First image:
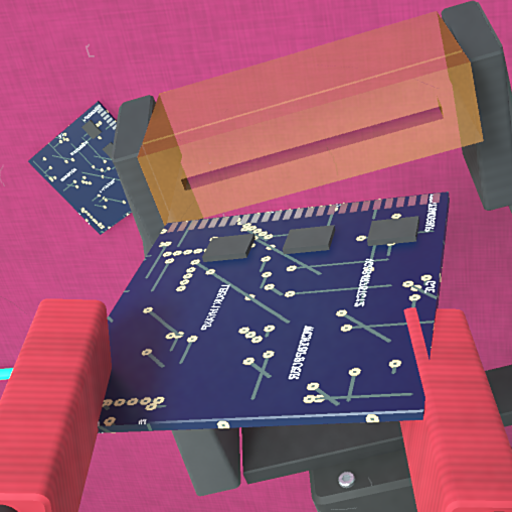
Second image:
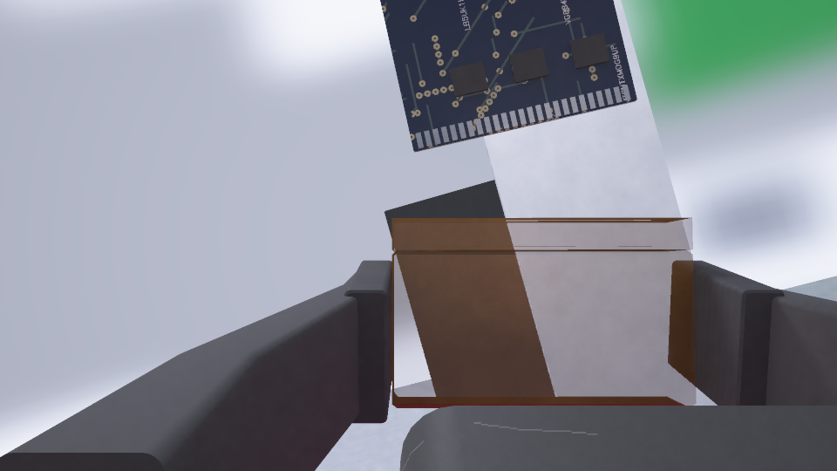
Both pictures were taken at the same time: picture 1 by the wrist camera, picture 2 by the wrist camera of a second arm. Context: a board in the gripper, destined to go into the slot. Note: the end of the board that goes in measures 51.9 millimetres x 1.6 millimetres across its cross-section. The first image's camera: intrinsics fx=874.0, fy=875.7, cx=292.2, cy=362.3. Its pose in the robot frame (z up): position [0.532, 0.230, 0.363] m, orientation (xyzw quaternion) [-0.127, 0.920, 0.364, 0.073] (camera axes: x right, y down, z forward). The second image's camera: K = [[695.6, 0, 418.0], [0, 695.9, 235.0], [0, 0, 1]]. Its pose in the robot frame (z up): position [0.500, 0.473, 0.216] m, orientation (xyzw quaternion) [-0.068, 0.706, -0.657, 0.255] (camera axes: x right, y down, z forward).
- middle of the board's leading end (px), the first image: (302, 211)
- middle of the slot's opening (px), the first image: (309, 149)
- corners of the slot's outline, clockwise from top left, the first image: (180, 179), (441, 105), (443, 118), (185, 190)
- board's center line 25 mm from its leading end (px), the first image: (273, 286)
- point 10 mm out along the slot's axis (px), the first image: (311, 169)
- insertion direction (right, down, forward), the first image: [-0.02, -0.57, 0.82]
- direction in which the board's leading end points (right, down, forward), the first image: [0.19, -0.60, 0.78]
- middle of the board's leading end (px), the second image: (524, 126)
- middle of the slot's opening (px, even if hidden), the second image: (536, 220)
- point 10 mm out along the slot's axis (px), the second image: (535, 177)
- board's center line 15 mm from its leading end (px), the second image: (509, 63)
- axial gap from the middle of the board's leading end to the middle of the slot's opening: 21.3 mm
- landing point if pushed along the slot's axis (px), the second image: (525, 219)
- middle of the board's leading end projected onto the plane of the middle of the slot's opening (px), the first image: (299, 165)
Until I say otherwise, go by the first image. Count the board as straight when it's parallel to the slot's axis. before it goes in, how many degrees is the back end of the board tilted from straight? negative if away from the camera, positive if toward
-2.2°
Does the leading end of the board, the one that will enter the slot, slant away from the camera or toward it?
toward
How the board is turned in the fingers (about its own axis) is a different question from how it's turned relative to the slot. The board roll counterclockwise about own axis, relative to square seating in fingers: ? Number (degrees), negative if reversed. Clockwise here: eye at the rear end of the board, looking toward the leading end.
+15.2
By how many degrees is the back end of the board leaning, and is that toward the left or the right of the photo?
12.2°, toward the left.
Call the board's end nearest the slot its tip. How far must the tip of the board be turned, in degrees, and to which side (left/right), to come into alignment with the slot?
12.2 degrees, left
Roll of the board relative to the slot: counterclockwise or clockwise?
clockwise
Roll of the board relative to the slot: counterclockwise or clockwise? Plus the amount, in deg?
3.7 deg clockwise
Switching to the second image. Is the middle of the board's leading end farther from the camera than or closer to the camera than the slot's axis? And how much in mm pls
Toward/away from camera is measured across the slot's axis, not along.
3.1 mm closer
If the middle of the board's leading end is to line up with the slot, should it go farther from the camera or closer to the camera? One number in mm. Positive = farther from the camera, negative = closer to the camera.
+3.1
